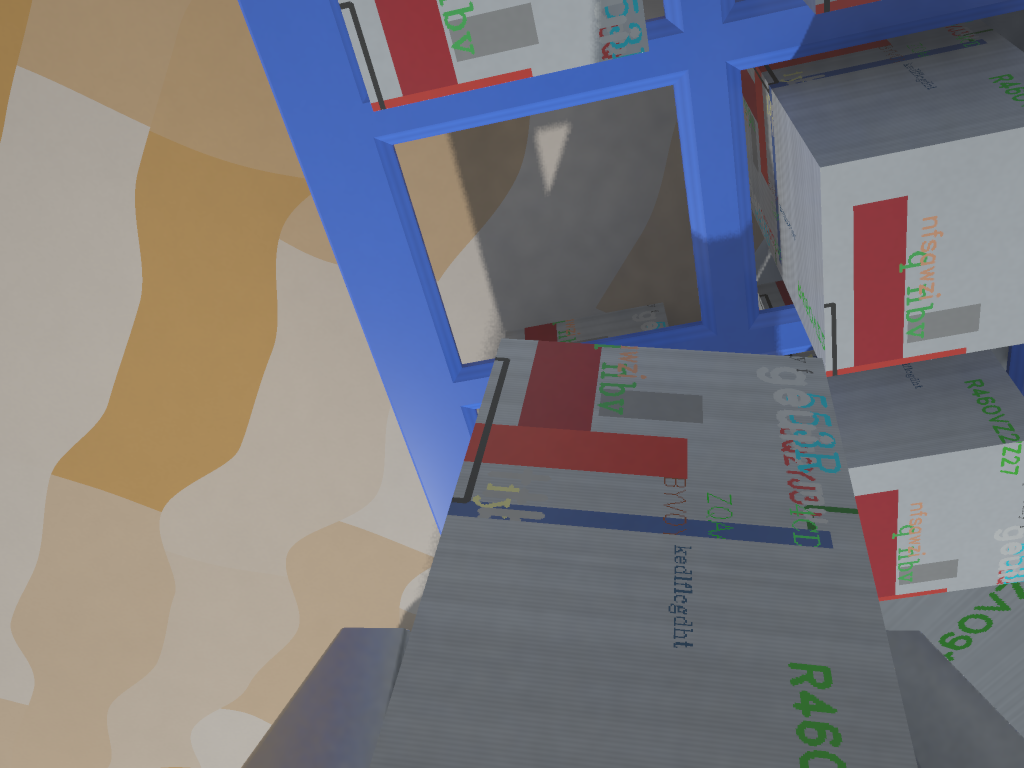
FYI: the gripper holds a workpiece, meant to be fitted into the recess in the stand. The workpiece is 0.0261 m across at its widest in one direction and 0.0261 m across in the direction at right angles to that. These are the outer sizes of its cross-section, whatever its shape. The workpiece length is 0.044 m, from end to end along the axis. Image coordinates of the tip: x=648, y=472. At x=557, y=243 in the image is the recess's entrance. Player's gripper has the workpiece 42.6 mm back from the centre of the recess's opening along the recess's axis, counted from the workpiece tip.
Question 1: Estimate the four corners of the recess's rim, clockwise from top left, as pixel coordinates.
x=391, y=147, x=674, y=87, x=703, y=328, x=461, y=371

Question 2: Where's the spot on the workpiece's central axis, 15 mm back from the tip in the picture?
x=642, y=594

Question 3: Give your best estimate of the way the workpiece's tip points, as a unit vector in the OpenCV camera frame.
[0.15, -0.55, 0.82]

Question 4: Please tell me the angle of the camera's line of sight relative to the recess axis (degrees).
28.7

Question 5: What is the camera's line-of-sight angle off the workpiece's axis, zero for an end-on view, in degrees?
38.5

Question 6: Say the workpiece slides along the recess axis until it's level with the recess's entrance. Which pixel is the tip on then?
x=609, y=243

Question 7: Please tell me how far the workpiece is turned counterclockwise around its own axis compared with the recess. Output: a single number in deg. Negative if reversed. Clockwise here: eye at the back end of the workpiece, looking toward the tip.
-11.3

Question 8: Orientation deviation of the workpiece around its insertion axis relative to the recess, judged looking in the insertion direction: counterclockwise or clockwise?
clockwise

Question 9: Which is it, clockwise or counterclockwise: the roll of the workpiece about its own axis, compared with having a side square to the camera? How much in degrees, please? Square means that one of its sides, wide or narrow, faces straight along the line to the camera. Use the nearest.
1.5° clockwise

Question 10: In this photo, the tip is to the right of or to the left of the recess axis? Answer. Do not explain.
Right

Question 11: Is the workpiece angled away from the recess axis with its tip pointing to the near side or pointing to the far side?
Far side

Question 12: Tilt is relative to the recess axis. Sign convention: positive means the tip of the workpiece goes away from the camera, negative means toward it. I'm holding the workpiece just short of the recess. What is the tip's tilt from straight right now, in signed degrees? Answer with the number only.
4.6

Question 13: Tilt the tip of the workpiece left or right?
Left
